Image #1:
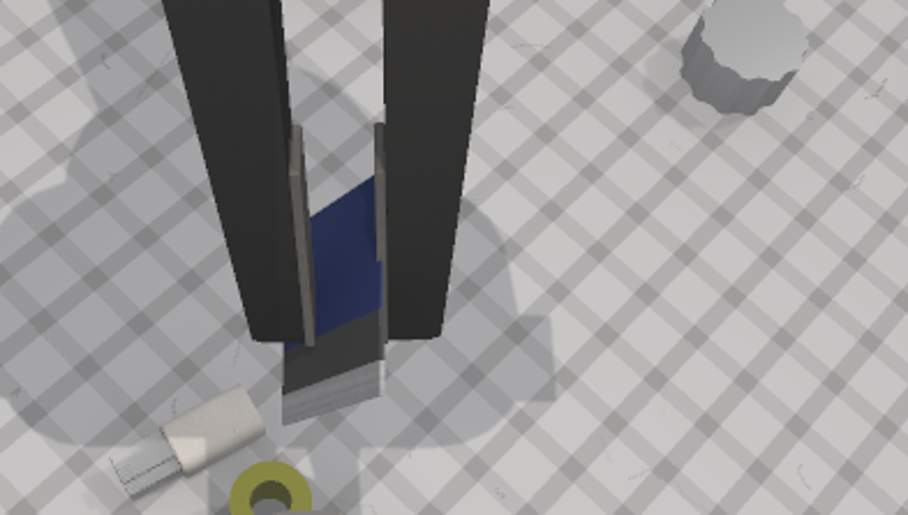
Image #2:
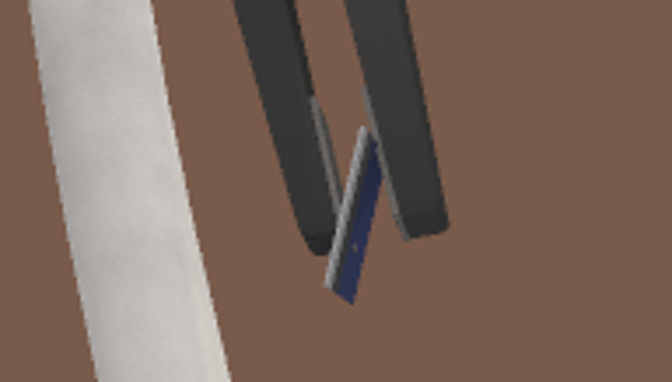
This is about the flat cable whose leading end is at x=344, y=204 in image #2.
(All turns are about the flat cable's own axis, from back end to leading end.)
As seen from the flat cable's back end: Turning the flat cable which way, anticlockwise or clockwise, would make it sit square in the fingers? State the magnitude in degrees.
28° clockwise
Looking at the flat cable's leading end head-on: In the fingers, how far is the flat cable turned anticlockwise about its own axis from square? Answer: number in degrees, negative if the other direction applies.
-28
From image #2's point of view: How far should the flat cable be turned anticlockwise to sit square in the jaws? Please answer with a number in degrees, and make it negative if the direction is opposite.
28
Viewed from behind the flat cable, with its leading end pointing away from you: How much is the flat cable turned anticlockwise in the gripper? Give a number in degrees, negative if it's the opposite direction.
28
